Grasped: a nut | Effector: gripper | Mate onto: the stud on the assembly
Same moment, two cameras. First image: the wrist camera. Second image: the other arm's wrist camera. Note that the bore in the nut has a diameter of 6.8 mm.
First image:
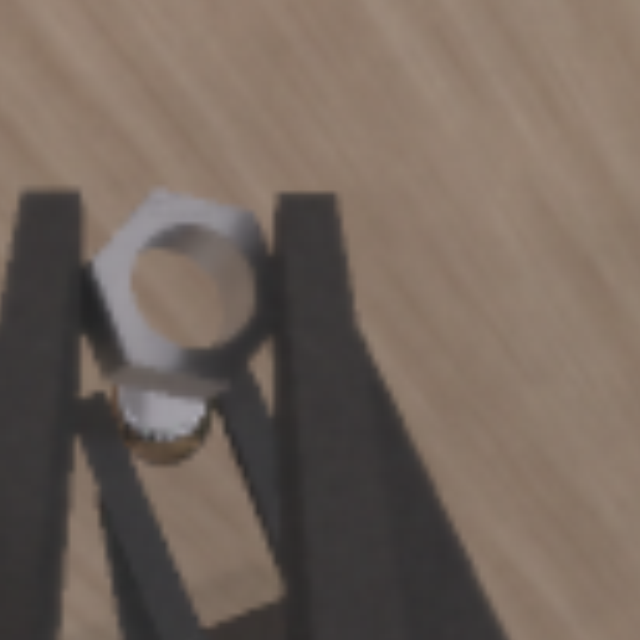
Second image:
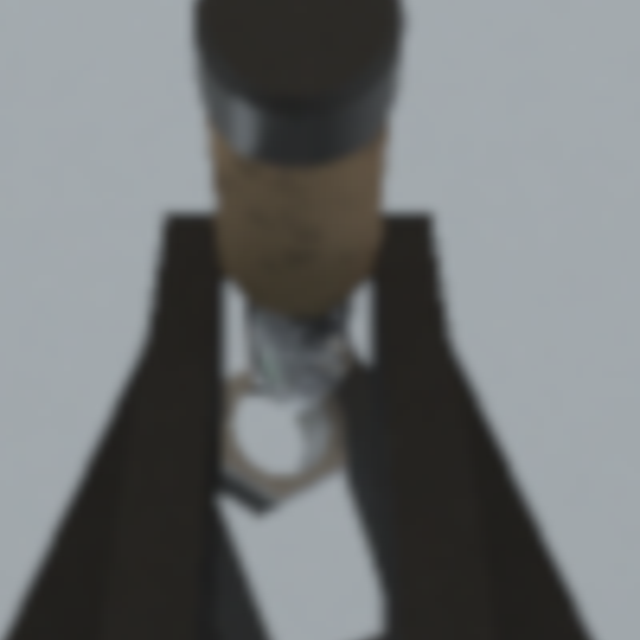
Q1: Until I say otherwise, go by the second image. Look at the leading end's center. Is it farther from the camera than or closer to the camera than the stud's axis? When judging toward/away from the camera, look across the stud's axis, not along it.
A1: farther

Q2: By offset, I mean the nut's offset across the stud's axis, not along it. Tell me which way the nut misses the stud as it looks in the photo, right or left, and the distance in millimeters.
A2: Left, 1.1 millimeters

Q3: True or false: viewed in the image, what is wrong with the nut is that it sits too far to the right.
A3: False

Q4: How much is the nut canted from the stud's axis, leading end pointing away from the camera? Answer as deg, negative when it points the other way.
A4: -2

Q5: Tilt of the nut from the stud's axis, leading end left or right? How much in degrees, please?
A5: 20° right
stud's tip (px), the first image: [162, 388]
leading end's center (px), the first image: [163, 309]
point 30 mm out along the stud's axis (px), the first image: [161, 353]
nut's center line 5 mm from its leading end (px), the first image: [193, 286]
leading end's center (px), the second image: [281, 427]
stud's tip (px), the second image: [298, 353]
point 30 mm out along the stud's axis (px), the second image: [298, 475]
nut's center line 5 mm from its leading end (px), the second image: [258, 442]
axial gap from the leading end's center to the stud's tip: 25.9 mm
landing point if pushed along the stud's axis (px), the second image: [278, 312]
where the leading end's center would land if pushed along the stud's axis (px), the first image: [163, 348]
